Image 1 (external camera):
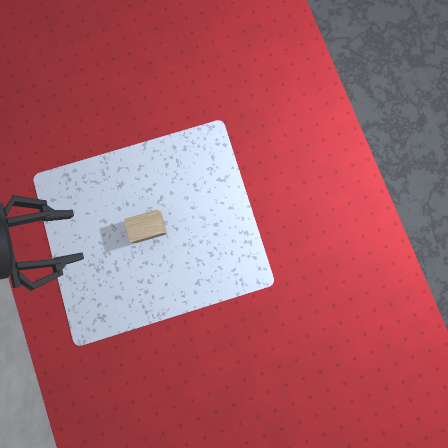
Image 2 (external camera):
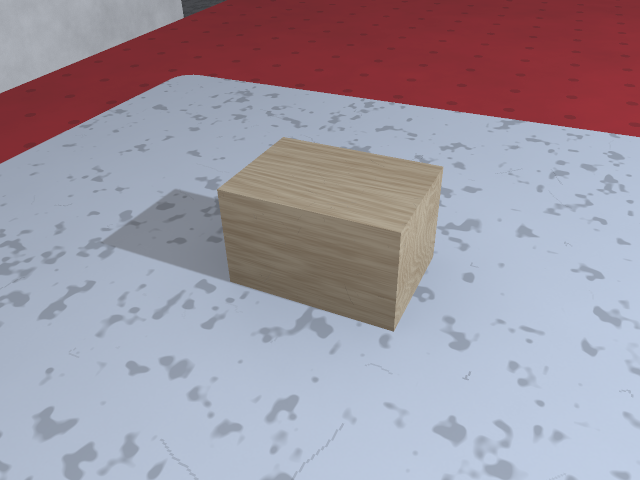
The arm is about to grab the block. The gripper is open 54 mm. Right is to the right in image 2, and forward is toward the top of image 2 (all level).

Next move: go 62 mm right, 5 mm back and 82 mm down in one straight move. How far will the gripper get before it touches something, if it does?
About 93 mm
